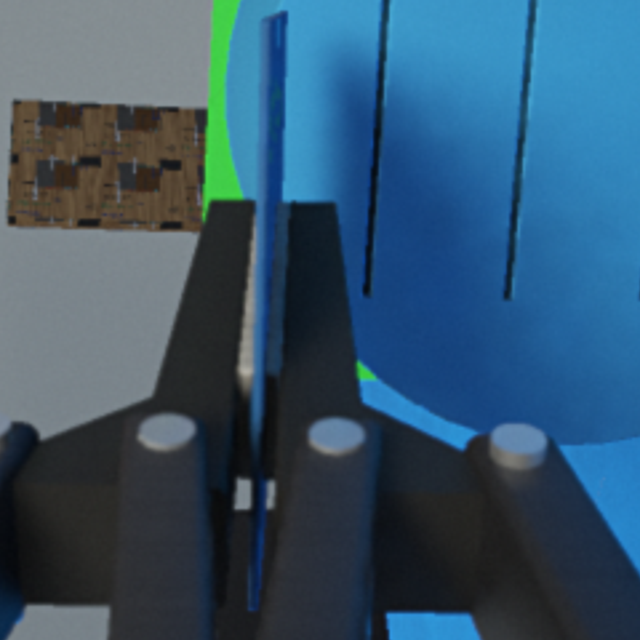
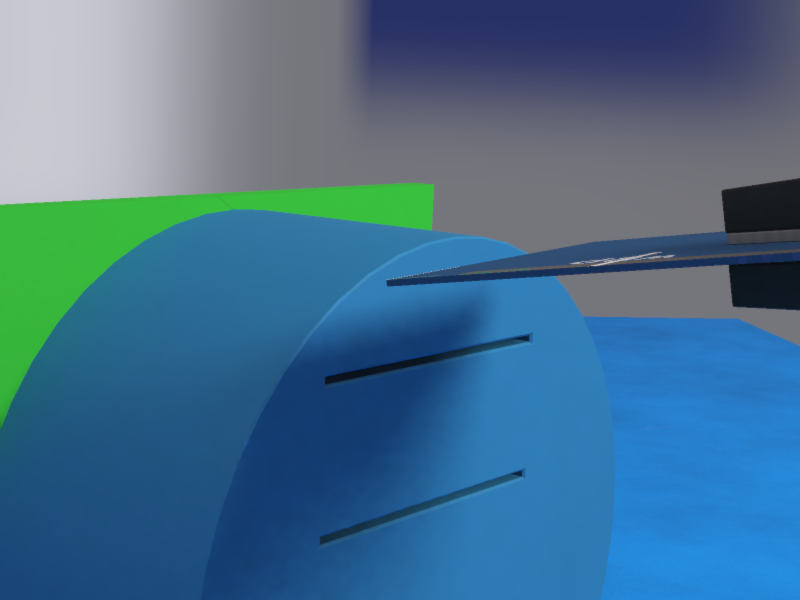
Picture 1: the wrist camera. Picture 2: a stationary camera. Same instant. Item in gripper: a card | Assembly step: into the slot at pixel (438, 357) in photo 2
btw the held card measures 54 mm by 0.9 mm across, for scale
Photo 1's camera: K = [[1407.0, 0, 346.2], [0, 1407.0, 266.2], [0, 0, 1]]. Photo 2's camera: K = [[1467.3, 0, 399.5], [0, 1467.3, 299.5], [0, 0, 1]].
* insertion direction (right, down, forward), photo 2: [-0.78, -0.13, 0.61]
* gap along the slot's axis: 17 mm
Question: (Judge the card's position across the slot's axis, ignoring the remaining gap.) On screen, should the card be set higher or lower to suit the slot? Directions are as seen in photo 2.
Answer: lower
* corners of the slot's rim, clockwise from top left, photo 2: (332, 376), (528, 335), (527, 342), (331, 384)
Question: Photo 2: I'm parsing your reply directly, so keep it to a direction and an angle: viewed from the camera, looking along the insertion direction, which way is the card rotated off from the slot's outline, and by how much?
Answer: counterclockwise 2°
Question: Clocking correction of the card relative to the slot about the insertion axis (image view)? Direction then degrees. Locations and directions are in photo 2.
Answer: CW 2 deg
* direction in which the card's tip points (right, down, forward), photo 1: [-0.02, -0.19, 0.98]
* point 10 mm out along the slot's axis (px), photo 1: (391, 138)
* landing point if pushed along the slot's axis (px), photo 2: (410, 250)
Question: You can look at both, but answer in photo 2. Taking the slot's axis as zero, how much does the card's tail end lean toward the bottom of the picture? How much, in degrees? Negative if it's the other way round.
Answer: -10
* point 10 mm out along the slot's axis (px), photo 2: (489, 367)
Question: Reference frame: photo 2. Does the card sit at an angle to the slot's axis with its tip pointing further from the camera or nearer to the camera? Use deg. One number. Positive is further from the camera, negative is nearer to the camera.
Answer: +2
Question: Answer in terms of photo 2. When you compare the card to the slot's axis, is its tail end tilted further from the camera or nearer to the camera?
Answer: nearer
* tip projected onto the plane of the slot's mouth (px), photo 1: (264, 179)
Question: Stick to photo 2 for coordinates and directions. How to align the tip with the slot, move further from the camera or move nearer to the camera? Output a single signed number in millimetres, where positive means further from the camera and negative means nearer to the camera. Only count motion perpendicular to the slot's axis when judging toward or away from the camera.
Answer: +12
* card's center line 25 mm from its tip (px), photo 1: (275, 221)
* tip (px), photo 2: (499, 262)
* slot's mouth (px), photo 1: (378, 131)
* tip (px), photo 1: (279, 195)
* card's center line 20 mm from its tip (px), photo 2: (617, 253)
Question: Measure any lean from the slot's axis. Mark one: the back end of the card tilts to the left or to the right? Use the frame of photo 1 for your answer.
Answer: left
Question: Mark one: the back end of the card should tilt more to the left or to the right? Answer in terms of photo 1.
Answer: right
